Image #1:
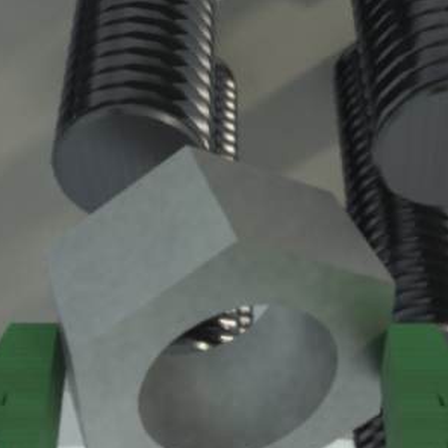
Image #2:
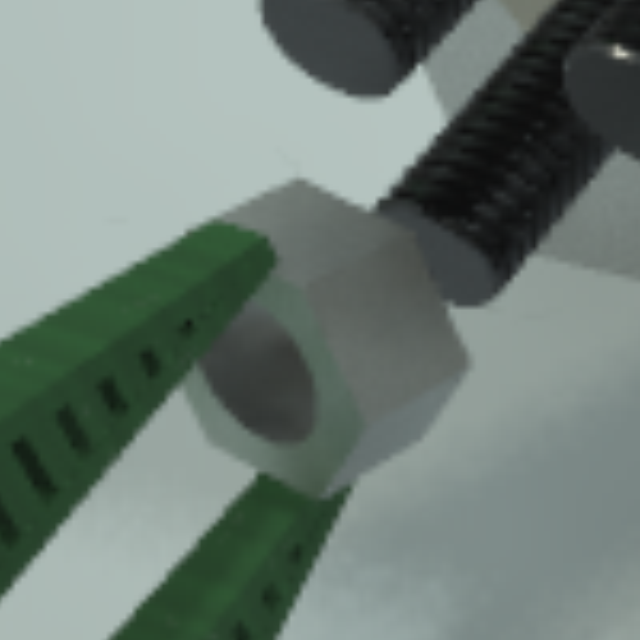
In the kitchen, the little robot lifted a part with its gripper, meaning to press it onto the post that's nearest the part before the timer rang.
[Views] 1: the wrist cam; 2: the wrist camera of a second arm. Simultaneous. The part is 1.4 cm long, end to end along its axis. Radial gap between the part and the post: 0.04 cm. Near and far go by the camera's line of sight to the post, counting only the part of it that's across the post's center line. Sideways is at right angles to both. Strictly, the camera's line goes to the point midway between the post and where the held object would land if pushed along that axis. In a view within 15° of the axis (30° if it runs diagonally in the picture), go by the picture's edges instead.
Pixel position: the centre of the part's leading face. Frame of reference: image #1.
x=194, y=284
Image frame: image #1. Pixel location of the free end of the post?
x=132, y=173
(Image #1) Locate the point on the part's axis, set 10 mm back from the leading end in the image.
x=226, y=357
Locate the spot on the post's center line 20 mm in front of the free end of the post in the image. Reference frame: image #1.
x=118, y=336
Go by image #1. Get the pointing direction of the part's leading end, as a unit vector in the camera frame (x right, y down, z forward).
[-0.28, -0.64, 0.71]
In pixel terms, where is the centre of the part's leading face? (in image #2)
x=363, y=308
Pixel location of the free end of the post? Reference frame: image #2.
x=430, y=259
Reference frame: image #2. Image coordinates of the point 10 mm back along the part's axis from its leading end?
x=283, y=352
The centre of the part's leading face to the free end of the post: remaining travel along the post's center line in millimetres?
12.3 mm
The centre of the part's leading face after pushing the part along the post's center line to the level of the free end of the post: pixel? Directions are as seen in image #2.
x=434, y=225
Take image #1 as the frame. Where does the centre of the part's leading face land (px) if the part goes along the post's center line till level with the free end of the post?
x=196, y=190
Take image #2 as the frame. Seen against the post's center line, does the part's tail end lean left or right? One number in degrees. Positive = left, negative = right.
18
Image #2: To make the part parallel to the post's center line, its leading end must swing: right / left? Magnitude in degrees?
18 degrees left
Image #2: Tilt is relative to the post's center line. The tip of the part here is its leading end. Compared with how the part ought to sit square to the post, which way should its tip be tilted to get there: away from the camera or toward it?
Toward it
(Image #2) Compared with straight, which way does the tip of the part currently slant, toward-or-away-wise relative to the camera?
Away from the camera
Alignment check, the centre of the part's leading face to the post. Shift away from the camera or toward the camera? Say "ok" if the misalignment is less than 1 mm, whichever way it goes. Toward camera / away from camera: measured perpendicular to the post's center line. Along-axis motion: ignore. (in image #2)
away
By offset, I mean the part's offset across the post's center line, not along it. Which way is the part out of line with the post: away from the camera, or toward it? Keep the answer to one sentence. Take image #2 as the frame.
It is out of line toward the camera.
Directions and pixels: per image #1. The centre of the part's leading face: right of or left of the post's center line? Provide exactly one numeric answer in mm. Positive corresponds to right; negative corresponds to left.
6.3
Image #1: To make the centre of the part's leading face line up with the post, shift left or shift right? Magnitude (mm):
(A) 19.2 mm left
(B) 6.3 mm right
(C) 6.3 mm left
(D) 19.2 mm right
C
